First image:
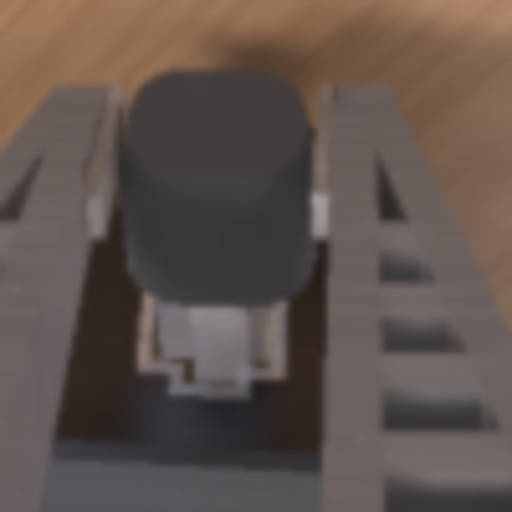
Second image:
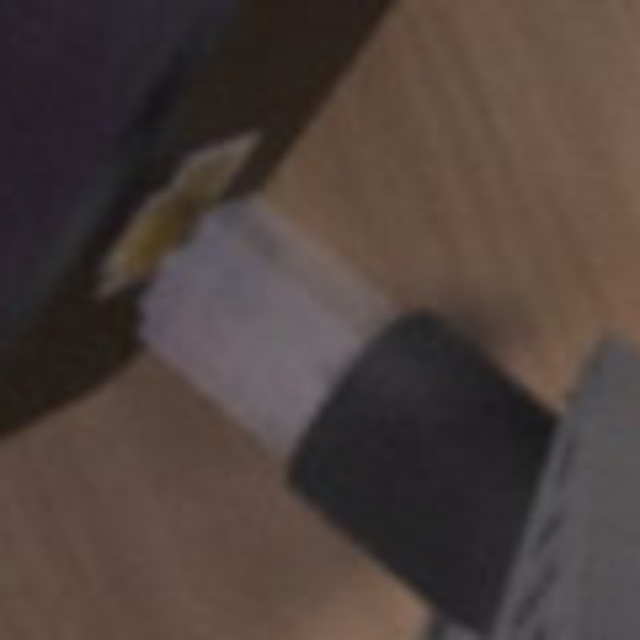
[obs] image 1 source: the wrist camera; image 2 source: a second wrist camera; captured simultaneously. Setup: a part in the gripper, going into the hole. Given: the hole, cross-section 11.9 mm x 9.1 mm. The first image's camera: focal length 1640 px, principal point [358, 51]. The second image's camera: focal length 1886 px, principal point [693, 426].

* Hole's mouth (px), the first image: [212, 333]
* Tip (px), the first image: [224, 329]
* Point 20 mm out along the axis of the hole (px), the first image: [227, 224]
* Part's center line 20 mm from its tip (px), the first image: [220, 222]
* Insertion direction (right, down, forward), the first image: [-0.13, 0.62, 0.78]
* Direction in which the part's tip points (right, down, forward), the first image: [-0.05, 0.60, 0.80]
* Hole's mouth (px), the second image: [178, 214]
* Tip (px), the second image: [195, 262]
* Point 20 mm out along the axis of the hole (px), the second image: [379, 403]
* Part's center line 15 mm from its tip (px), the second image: [353, 394]
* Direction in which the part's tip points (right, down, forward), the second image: [-0.77, -0.63, 0.07]
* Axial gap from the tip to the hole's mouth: 3.5 mm
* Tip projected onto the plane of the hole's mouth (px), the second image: [160, 228]
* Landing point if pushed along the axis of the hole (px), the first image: [222, 347]

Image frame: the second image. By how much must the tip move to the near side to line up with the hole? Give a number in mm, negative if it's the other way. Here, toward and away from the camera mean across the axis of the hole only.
-0.7

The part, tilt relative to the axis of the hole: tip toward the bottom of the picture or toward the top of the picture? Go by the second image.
Down

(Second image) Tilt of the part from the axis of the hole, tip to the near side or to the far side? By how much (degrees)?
Far side, 3.9°

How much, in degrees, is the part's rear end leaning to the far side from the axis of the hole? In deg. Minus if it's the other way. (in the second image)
-3.9

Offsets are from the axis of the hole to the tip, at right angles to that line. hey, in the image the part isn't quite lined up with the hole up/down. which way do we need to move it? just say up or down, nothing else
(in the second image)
up

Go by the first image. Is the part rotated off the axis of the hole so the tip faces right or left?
Right

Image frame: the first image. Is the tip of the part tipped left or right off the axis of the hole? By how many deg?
Right, 4.7°
